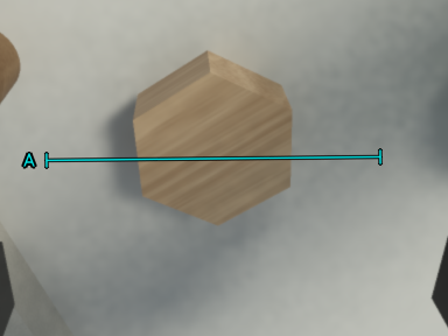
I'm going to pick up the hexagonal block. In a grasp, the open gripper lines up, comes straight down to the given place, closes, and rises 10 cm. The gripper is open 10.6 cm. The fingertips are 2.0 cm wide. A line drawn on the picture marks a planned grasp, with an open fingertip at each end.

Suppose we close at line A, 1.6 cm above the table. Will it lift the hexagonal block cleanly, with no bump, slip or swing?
Yes
